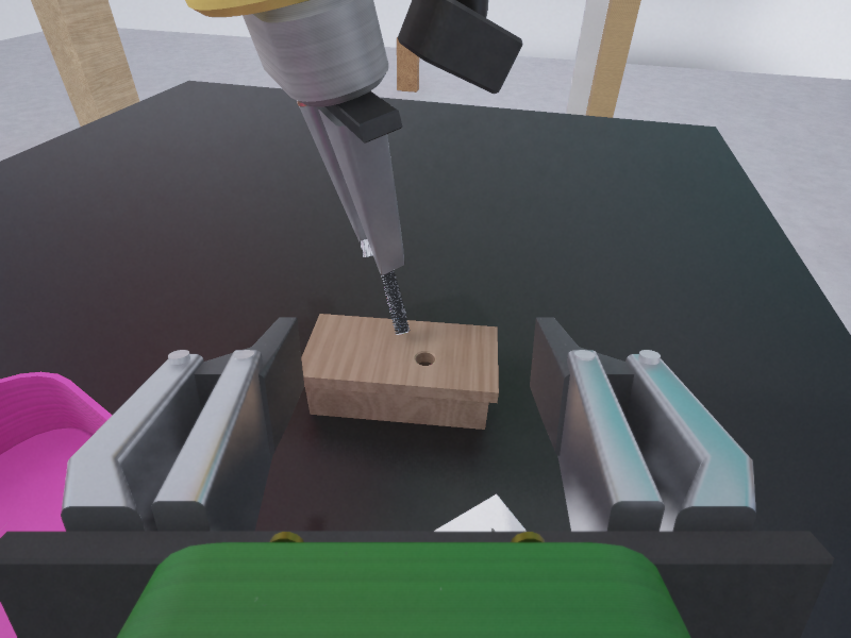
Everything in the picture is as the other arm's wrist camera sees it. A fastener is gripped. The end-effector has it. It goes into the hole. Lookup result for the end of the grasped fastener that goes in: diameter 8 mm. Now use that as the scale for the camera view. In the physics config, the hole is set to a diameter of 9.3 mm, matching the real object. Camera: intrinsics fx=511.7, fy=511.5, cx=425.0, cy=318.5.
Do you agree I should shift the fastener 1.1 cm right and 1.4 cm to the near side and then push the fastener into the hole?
No. Tilt the fastener's upper end 14 deg right and 30 deg to the near side, pivoting on its bottom. Then make that move, and push it straight in.
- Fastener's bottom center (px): [402, 332]
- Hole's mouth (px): [425, 358]
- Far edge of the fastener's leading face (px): [404, 331]
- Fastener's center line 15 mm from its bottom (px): [395, 303]
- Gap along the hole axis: 0.4 cm
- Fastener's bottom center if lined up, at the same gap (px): [425, 351]
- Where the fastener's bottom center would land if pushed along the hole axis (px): [403, 339]
